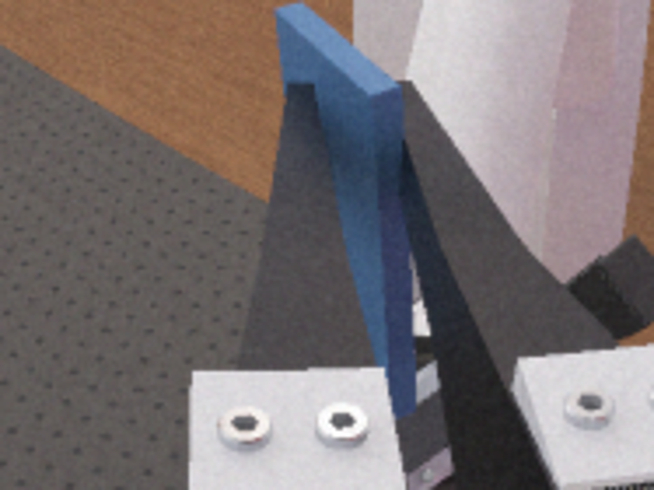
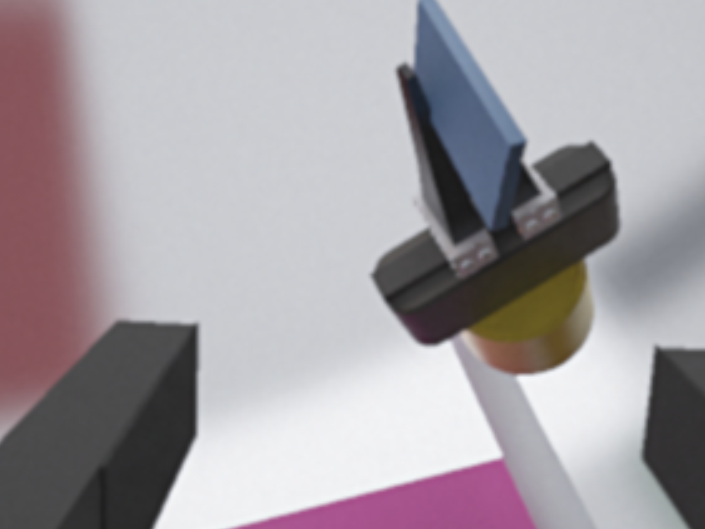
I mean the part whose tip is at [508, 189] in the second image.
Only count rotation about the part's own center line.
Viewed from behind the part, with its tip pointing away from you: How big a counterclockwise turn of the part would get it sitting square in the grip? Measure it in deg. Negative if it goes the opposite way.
-20

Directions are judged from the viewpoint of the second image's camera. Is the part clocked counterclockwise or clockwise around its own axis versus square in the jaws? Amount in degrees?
clockwise, 20°

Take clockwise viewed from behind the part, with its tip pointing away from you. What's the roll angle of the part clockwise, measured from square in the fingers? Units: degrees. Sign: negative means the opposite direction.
-20

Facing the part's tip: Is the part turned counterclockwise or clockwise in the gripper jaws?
clockwise
